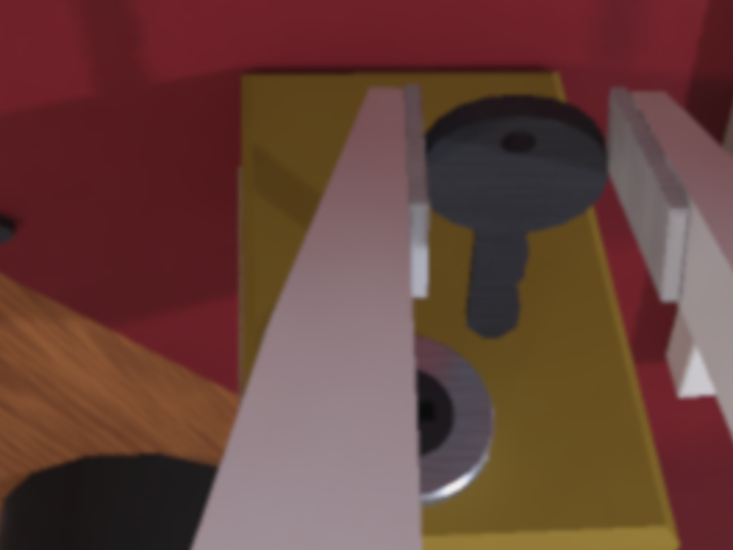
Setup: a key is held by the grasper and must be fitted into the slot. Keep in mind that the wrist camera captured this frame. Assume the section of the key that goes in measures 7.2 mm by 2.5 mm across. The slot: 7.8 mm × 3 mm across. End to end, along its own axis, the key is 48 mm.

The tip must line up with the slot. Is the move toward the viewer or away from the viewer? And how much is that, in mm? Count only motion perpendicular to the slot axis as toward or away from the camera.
toward, 15.3 mm
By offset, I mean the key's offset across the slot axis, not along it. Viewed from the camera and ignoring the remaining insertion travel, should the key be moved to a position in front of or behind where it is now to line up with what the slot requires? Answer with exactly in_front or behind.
in_front
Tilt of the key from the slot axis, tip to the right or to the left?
right
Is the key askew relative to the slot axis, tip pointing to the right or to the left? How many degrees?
right, 4°
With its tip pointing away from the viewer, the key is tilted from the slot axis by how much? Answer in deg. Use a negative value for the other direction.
+1
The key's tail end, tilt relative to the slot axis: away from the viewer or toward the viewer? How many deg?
toward, 1°
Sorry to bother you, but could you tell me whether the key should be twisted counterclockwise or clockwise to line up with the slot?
Counterclockwise
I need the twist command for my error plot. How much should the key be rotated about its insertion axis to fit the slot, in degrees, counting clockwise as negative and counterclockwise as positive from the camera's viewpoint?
5°
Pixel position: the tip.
(490, 330)
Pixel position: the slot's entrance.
(405, 411)
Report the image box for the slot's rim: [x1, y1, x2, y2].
[376, 400, 435, 422]
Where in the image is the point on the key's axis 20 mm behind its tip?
(501, 249)
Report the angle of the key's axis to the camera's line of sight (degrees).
31°
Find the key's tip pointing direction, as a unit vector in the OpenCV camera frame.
[0.01, 0.70, 0.72]
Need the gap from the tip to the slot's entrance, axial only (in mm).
0.7 mm
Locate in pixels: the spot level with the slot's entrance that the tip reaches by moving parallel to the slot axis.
(489, 333)
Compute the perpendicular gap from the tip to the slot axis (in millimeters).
17.6 mm
